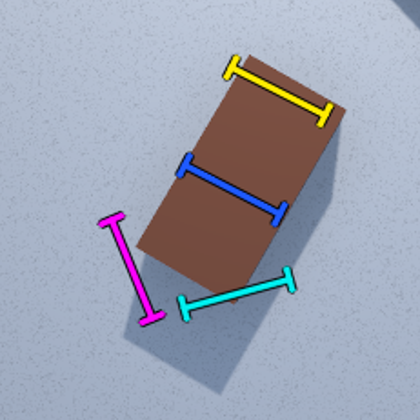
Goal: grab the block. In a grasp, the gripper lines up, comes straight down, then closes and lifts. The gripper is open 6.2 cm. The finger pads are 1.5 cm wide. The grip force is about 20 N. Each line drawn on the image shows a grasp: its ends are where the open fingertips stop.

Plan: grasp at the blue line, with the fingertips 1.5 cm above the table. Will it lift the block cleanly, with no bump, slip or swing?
No.
